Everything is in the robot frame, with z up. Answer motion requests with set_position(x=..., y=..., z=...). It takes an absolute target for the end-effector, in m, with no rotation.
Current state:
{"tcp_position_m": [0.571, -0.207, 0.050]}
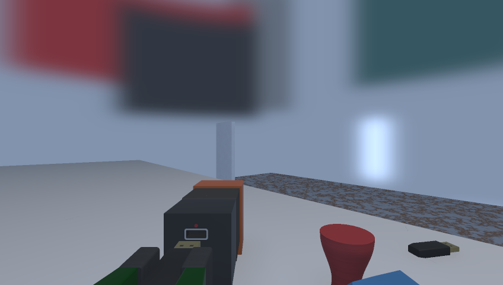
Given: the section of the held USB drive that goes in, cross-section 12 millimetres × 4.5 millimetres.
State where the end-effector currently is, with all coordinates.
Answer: [0.571, -0.207, 0.050]
